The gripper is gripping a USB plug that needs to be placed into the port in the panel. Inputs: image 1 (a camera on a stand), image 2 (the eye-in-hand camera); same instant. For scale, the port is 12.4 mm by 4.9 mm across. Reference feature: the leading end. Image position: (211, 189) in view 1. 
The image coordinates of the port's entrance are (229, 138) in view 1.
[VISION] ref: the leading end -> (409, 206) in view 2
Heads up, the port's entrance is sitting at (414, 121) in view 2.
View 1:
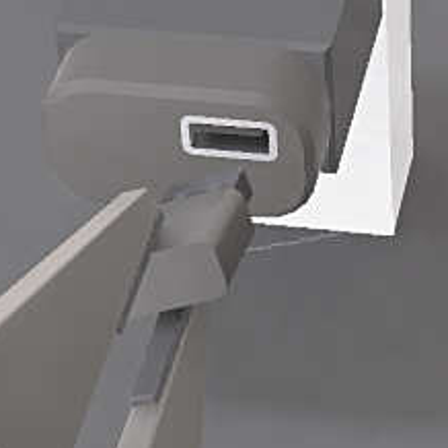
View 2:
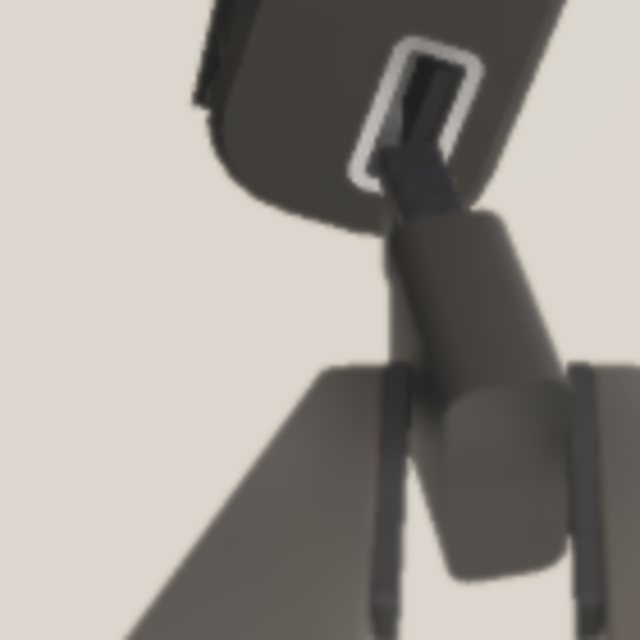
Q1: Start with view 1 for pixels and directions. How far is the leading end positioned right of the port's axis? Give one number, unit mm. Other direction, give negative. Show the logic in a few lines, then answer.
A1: Leading end at (211, 189), port at (229, 138)
Gap along the axis ≈ 12.4 mm
Pushed straight in, it lands at (229, 138)
Its miss has a component of 0.3 px right
Scale that way ≈ 6.65 px/mm
Offset = 0.3 / 6.65 = 0.0 mm
So: 0.0

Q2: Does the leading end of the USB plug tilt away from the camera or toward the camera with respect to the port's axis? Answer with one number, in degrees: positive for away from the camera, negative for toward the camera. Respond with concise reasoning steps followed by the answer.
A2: Leading end at (211, 189)
30 mm back along its center line: (161, 279)
If it were straight, that would be at (162, 327)
The difference has a component of 39.0 px toward the camera
At about 5.34 px/mm, that's 39.0 / 5.34 = 7.3 mm
Its rear end leans asin(7.3 / 30) = 14° that way, so its leading end points away from the camera
So: 14

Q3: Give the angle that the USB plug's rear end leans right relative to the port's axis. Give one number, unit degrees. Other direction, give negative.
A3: -4

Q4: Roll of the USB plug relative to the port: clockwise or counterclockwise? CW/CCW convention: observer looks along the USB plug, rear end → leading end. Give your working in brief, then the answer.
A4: Across its leading end, its midline runs from (206, 176) to (216, 203)
Matched to the port, that would run from (211, 175) to (211, 204)
So it's rolled about 20° counterclockwise
So: Counterclockwise

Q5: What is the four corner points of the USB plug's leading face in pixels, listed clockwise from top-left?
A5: (168, 185), (243, 166), (253, 194), (179, 212)

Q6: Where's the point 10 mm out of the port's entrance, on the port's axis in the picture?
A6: (214, 179)

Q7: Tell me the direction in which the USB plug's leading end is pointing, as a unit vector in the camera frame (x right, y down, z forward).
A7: [0.24, -0.34, 0.91]

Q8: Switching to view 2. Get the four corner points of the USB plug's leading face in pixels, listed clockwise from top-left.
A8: (378, 146), (438, 137), (439, 263), (382, 271)

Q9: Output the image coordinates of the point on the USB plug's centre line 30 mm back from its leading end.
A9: (506, 479)

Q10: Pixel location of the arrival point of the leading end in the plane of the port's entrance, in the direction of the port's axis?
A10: (414, 121)

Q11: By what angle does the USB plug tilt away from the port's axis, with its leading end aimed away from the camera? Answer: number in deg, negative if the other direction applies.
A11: -4

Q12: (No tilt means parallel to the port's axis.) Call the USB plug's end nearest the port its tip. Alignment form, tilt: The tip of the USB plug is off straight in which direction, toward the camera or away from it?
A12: The tip is off straight by 4° toward the camera.
